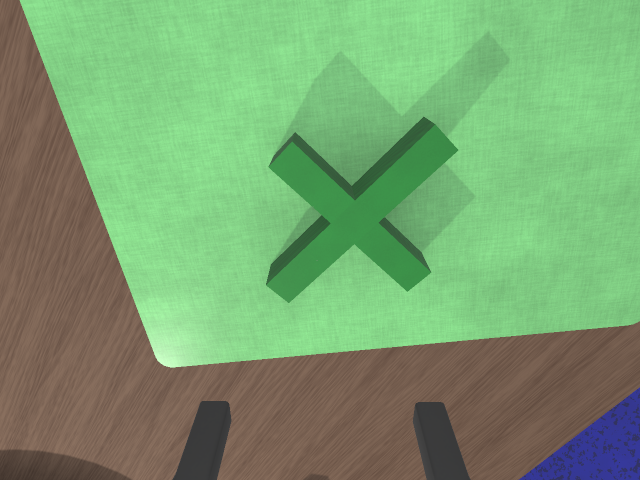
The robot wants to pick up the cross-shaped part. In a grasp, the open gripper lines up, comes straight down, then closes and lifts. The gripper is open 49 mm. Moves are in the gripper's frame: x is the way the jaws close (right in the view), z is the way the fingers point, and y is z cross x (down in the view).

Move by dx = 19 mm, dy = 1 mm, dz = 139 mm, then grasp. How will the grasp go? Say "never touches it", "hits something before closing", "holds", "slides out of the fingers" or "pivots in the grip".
holds
